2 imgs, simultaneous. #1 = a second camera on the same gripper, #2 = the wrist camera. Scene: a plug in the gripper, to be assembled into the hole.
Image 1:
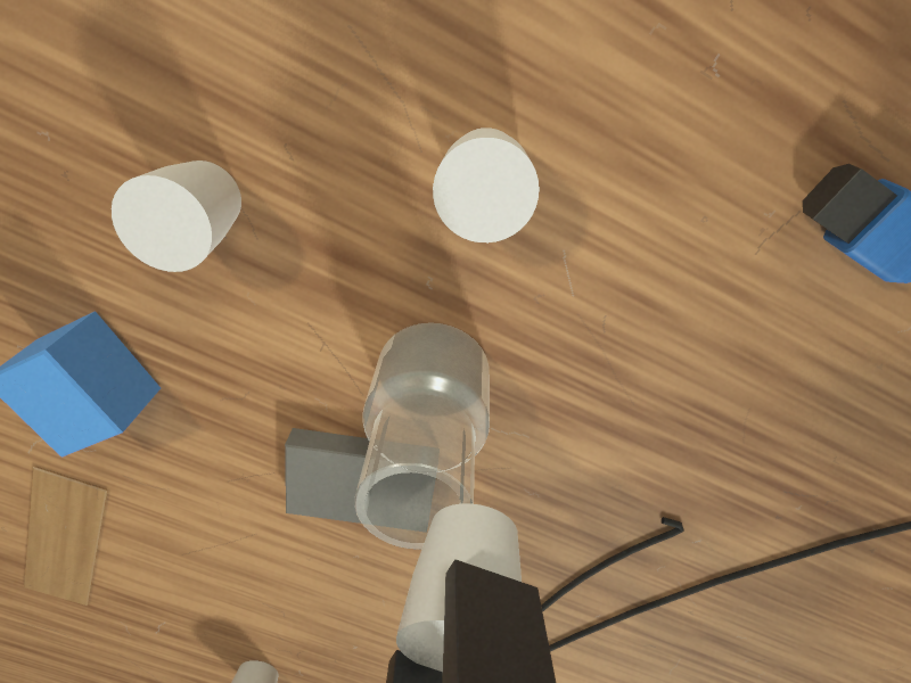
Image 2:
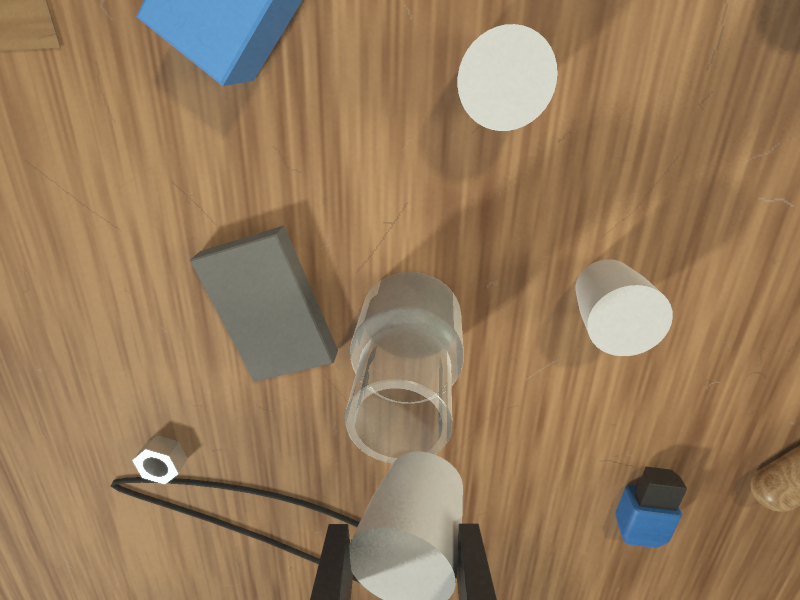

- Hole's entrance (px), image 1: (413,509)
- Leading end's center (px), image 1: (474,529)
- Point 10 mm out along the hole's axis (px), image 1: (409,540)
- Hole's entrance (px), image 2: (398,424)
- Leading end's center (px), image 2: (426,481)
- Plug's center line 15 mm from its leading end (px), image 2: (413,523)
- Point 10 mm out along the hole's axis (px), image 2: (395,449)
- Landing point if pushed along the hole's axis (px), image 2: (426,461)
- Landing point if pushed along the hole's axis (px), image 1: (474,506)
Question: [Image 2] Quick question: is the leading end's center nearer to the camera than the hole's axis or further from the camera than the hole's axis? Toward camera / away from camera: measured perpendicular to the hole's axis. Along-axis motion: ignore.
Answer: Further
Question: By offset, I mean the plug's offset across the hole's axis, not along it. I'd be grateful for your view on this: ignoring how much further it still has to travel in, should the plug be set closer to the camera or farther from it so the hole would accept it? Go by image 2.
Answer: closer
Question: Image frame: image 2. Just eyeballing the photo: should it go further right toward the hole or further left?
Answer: It should go further left.
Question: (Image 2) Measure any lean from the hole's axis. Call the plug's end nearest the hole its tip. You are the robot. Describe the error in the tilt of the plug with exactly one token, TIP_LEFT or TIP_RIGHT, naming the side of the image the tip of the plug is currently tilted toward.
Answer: TIP_RIGHT
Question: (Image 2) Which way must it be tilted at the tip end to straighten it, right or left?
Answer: left
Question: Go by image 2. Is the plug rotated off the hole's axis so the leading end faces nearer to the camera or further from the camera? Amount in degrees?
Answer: 0.4° further
